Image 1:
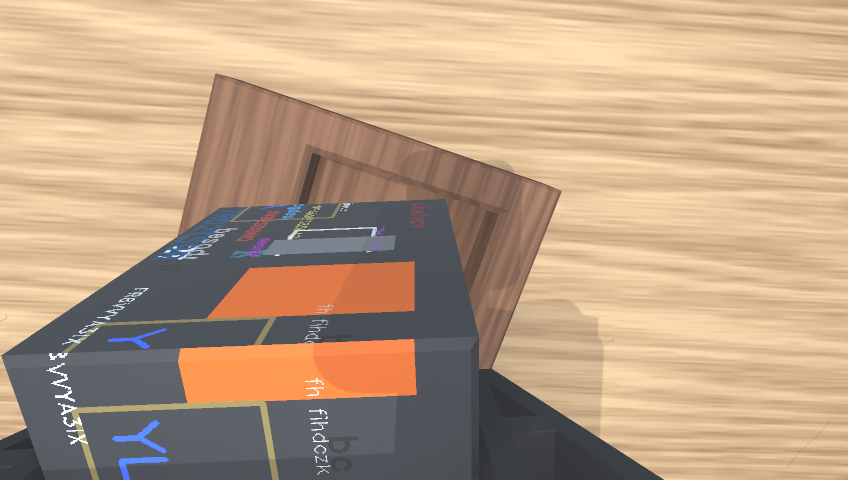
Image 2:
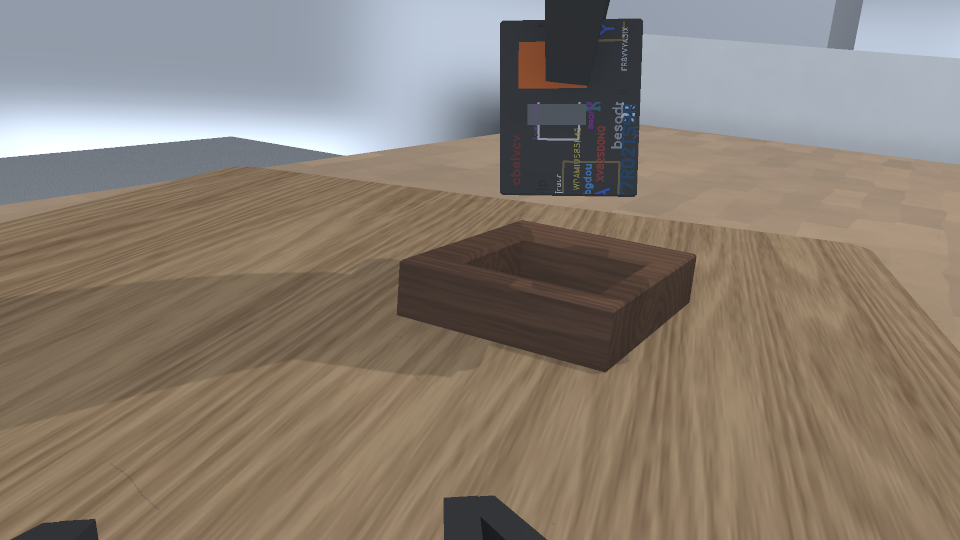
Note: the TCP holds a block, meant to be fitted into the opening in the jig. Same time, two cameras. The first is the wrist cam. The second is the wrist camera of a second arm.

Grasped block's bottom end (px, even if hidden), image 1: [343, 303]
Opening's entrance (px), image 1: [378, 275]
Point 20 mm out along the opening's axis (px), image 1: [374, 299]
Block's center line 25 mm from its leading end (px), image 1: [325, 362]
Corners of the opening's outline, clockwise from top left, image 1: [311, 153], [500, 215], [437, 383], [260, 333]
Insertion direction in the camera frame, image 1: [-0.04, -0.23, 0.97]
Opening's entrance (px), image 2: [555, 260]
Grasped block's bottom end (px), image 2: [570, 187]
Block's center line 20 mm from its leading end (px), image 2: [571, 135]
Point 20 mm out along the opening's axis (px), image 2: [561, 211]
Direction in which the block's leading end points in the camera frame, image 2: [0.01, 0.97, 0.23]
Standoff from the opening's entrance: 28.4 mm
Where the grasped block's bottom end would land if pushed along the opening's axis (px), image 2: [562, 257]
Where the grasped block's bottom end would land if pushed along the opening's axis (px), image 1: [354, 269]
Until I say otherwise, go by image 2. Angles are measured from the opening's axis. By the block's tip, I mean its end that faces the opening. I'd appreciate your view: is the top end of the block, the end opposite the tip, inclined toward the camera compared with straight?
No
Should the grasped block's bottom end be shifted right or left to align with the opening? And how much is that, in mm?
Left, 2.5 mm
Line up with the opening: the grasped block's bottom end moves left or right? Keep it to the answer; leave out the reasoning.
Left
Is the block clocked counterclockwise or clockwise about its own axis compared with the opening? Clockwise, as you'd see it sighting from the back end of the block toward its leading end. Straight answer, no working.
Counterclockwise
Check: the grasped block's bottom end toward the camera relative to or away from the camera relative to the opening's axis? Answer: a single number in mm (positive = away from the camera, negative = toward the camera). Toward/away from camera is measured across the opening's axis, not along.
+6.7
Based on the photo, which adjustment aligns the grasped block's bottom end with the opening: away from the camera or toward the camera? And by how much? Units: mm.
Toward, 6.7 mm
